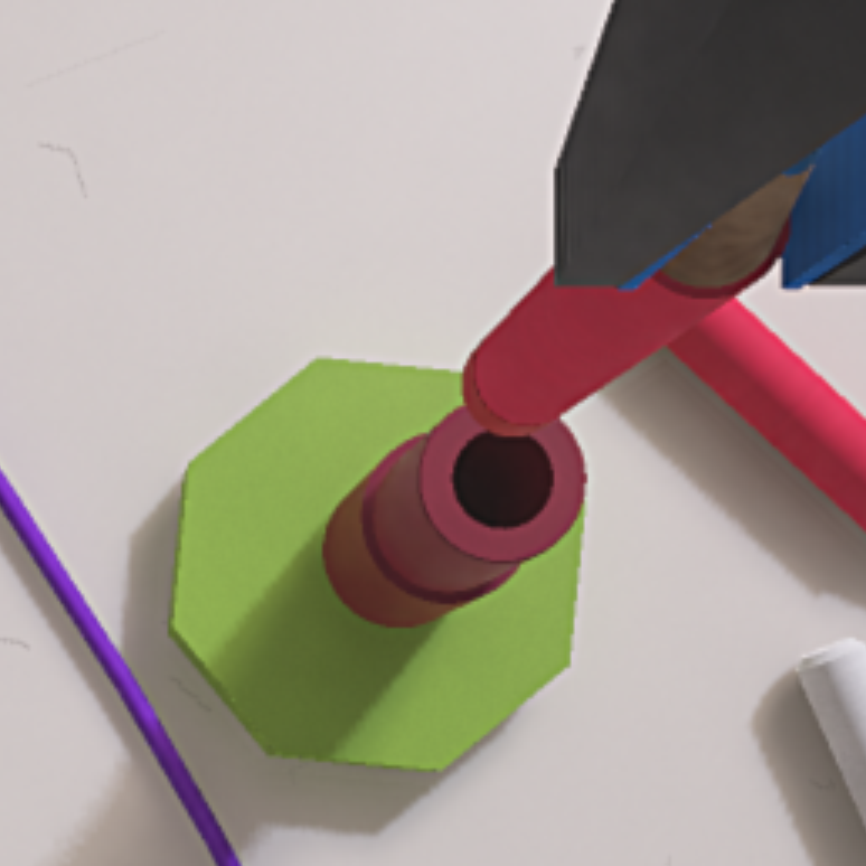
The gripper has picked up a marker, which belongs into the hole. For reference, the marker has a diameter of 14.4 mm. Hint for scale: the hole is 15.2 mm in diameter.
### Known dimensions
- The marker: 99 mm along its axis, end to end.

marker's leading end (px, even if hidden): x=513, y=384
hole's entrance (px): x=502, y=478
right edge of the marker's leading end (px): x=560, y=383
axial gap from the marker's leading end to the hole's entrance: 23.7 mm
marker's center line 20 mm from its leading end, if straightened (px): x=563, y=340
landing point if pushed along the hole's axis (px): x=465, y=426
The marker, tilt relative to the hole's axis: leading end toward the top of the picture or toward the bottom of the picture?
up
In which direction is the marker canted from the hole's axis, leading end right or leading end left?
right
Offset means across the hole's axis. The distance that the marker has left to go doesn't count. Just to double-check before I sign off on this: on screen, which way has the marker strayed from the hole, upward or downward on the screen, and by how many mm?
Upward, 7.8 mm
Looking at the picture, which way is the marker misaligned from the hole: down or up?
Up
